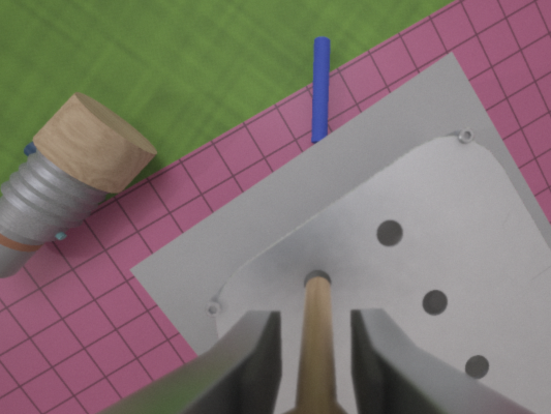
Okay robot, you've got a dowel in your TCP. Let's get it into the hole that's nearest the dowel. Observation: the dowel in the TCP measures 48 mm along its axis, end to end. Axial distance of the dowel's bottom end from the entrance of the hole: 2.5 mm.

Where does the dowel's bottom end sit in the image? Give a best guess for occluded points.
[318, 286]
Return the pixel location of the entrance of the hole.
[317, 283]
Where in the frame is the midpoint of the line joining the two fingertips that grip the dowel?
[316, 342]
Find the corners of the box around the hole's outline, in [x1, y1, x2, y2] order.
[303, 269, 331, 297]
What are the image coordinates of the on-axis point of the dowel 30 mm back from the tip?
[316, 372]
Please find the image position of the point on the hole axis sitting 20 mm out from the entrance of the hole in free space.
[323, 309]
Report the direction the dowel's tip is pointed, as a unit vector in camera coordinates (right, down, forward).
[-0.02, -0.33, 0.94]
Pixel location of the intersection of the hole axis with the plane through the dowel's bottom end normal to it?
[318, 286]
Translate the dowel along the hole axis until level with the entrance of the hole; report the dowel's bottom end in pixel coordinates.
[317, 283]
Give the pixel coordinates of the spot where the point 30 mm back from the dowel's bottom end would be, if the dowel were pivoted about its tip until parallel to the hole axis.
[328, 334]
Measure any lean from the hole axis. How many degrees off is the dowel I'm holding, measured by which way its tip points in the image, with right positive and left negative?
7°
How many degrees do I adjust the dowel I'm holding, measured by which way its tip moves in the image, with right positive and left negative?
-7°
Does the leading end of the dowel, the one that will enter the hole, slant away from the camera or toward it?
toward
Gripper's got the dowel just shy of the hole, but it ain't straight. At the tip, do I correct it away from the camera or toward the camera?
Away
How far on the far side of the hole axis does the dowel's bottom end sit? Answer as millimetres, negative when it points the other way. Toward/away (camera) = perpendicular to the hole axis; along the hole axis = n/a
0
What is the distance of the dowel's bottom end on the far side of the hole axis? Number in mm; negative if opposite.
0
